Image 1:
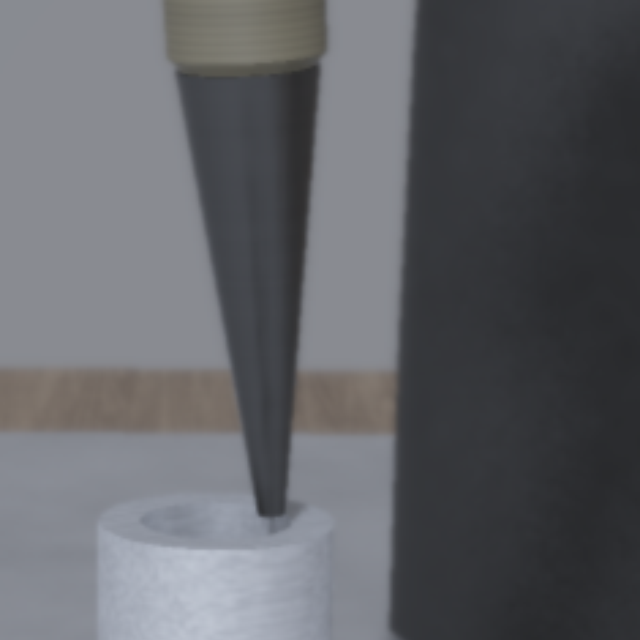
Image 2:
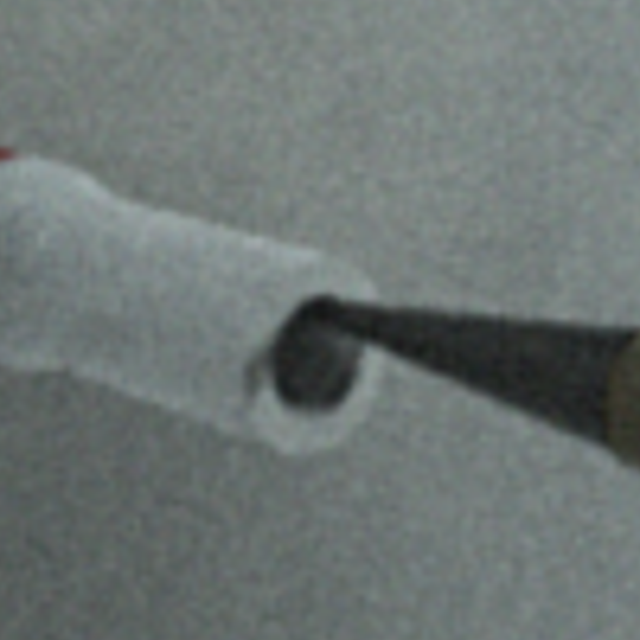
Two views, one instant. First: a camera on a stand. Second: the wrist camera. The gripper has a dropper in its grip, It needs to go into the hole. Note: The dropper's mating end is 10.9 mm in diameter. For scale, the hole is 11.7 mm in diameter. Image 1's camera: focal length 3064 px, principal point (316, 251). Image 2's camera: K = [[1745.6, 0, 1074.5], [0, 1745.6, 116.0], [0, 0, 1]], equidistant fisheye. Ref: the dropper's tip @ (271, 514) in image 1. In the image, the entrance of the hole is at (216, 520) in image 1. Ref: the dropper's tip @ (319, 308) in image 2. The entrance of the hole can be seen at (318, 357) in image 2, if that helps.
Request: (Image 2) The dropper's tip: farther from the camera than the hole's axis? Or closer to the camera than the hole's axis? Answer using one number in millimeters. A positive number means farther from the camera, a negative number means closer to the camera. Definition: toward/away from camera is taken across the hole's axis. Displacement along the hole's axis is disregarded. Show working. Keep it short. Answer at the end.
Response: Image 2: tip at (319, 308), hole at (318, 357)
Image 1: tip at (271, 514), hole at (216, 520)
Let g be the gap along the axis, d the offset away from image 2's camera, and s the offset downward in image 2
s ≈ -4.2 mm
In image 2 it looks -1.1 mm out along the axis: 0.71 g + 0.7 d + 0.01 s = -1.1
In image 1 it looks 0.5 mm out along the axis: 0.97 g - 0.09 d + 0.22 s = 0.5
Solving: g = 1.2 mm, d = -2.7 mm
So: -2.7
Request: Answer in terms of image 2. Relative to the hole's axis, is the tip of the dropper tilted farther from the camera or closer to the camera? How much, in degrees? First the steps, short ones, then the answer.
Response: If it were straight, the dropper would be seen about 45° from end-on
It's seen about 49° from end-on
Its tail end leans 49 - 45 = 4° farther from the camera, so its tip points closer to the camera
So: closer, 4°
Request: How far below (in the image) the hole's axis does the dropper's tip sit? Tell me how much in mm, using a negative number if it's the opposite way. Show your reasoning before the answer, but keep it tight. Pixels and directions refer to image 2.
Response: Tip at (319, 308), hole at (318, 357)
Gap along the axis ≈ 1.3 mm
Pushed straight in, it lands at (310, 305)
Its miss has a component of 47.4 px up in the image
Scale that way ≈ 11.25 px/mm
Offset = 47.4 / 11.25 = 4.2 mm
So: -4.2
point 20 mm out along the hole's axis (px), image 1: (220, 262)
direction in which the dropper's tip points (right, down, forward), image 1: [0.05, 0.98, 0.19]
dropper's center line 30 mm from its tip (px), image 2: (596, 383)
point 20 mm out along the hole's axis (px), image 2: (482, 406)
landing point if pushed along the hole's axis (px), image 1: (271, 530)
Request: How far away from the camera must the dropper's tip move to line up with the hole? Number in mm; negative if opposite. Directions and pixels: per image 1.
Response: 2.8
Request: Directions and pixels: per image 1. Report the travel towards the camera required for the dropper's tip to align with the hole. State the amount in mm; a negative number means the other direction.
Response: -2.8
